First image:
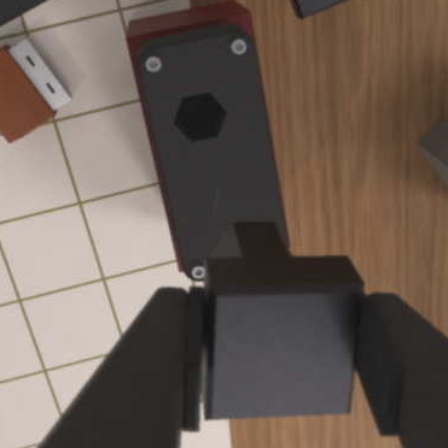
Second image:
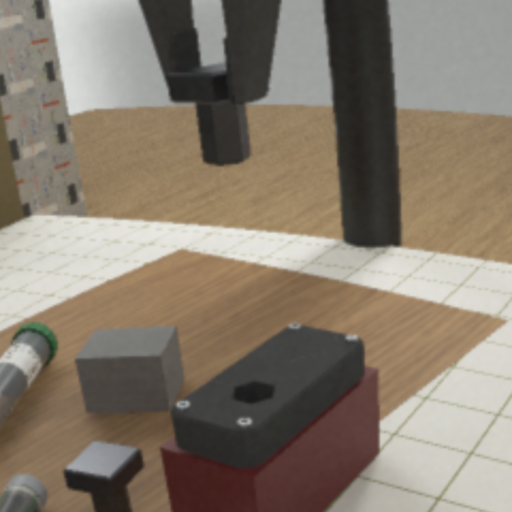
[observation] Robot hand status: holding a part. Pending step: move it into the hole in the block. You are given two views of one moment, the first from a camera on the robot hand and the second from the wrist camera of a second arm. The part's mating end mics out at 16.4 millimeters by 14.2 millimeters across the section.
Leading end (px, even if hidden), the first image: (250,252)
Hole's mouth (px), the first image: (200,117)
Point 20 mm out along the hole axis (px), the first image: (205,136)
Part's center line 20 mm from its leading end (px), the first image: (269,310)
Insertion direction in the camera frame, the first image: [-0.10, -0.25, 0.96]
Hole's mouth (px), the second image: (253,392)
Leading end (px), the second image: (227,161)
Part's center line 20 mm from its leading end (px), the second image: (220,103)
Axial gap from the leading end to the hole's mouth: 85.5 mm
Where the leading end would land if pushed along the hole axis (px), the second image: (252,386)
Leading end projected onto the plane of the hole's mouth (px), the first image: (209,125)
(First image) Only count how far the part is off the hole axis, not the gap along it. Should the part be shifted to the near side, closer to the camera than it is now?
Yes
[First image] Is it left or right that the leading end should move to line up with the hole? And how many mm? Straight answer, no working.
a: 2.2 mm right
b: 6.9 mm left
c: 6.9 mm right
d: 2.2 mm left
d
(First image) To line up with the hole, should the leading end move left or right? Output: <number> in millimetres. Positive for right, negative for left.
-2.2
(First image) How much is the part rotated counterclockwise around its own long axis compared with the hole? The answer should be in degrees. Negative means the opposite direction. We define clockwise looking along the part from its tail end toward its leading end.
-13
